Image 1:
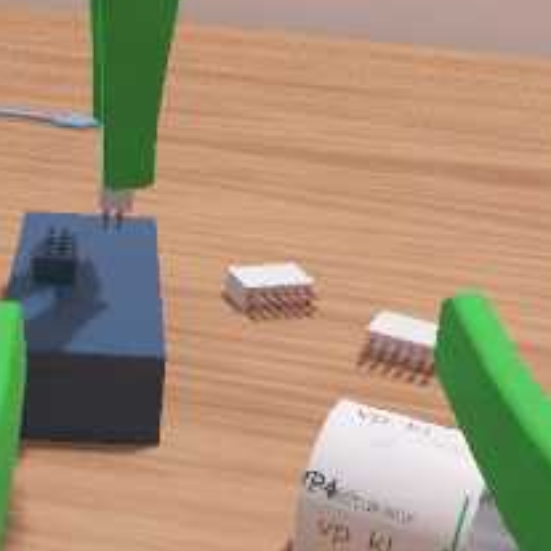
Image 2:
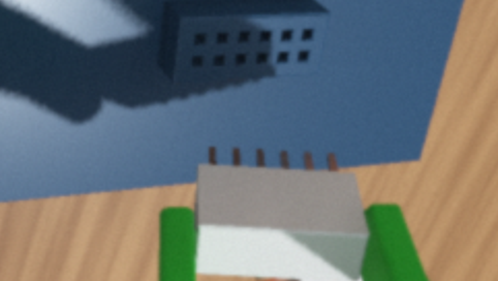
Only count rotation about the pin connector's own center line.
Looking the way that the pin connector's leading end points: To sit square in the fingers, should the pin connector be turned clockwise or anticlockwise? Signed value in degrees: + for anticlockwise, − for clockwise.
5

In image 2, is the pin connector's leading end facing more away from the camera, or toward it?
away

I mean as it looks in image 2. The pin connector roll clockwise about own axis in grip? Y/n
yes
